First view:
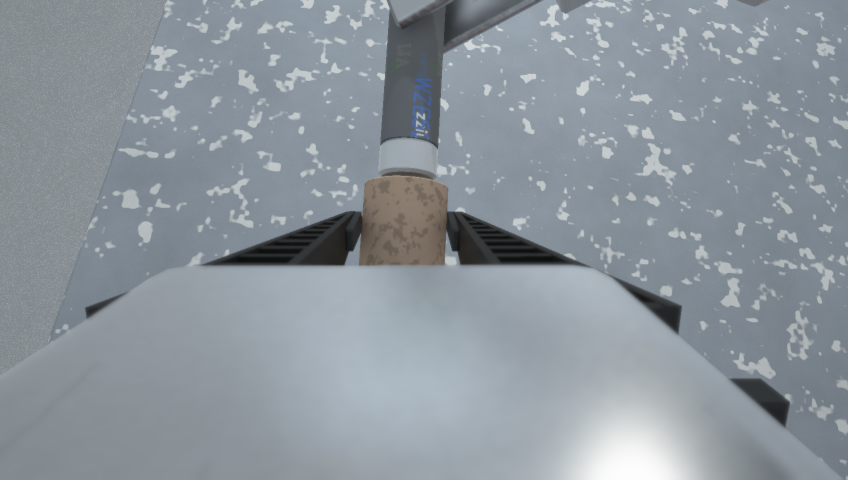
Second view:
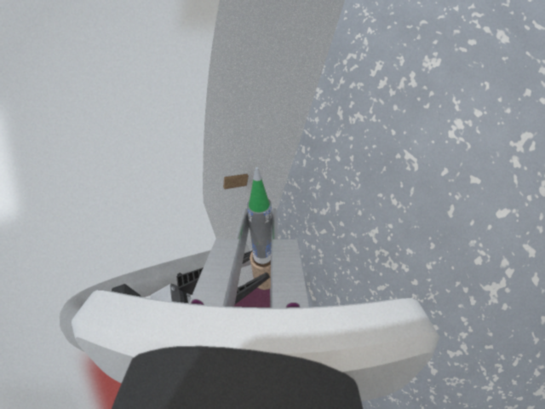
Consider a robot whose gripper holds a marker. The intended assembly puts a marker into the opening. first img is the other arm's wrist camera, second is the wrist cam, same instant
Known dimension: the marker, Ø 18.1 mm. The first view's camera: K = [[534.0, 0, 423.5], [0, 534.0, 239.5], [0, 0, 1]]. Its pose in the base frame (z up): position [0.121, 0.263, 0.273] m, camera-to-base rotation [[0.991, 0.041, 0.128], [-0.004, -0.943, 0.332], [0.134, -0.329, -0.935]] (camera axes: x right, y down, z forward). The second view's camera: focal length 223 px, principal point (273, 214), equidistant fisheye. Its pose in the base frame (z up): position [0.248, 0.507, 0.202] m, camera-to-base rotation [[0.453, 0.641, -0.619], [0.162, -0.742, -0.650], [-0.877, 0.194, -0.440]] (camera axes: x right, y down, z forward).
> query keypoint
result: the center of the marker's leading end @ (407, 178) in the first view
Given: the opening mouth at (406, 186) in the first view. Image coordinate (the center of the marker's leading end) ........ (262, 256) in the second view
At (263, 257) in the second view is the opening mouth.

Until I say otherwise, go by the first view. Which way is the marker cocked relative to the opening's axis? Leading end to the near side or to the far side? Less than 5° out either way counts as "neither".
neither
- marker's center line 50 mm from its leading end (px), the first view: (416, 28)
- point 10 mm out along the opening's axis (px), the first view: (408, 155)
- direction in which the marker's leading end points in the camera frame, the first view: [-0.05, 0.99, -0.14]
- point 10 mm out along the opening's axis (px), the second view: (262, 251)
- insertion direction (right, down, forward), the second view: [0.00, 0.67, 0.74]
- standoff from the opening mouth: 0.24 cm
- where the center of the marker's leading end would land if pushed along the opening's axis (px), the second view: (262, 257)
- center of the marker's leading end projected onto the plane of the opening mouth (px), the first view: (406, 186)
